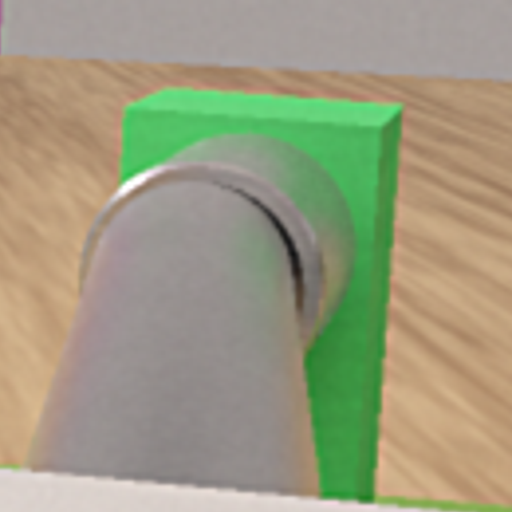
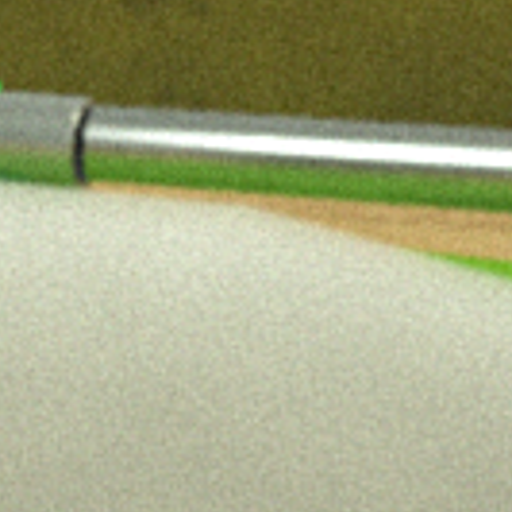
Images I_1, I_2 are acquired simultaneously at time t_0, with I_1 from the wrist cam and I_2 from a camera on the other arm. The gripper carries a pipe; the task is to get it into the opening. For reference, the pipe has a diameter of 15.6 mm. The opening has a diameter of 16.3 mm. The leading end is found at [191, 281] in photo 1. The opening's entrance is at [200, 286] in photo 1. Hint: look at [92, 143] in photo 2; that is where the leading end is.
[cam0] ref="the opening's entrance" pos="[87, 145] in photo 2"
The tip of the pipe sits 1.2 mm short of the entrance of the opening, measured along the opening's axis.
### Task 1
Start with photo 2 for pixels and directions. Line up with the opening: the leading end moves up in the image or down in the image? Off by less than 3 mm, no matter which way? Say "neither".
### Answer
neither

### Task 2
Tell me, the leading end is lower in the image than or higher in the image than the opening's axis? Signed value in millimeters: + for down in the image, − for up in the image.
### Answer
-0.4

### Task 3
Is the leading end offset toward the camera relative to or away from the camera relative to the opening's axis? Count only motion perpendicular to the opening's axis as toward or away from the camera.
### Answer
toward

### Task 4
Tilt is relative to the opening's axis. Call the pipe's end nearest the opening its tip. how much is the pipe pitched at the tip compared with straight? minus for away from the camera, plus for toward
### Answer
+8°

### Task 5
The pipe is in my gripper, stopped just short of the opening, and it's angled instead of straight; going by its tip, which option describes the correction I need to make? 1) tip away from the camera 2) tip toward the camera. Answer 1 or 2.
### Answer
1

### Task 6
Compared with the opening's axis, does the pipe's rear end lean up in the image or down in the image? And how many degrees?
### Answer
up, 1 degree

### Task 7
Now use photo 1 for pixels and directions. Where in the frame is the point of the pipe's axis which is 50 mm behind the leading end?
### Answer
[179, 406]

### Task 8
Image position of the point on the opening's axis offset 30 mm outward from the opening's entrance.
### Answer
[135, 347]

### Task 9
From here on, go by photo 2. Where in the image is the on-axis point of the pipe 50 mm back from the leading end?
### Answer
[341, 161]

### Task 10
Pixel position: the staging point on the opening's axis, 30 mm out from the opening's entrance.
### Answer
[229, 157]

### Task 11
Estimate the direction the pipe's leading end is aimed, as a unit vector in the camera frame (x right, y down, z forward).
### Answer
[-0.96, -0.07, 0.27]

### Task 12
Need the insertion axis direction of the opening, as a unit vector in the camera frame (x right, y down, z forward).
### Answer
[-0.91, -0.08, 0.40]

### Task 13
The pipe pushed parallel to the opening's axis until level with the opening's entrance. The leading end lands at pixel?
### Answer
[86, 143]

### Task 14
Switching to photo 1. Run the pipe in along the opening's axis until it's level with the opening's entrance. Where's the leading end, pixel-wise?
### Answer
[193, 279]

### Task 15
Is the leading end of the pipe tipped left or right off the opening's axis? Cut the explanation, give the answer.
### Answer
left

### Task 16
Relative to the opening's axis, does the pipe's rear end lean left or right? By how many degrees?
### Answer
right, 8 degrees
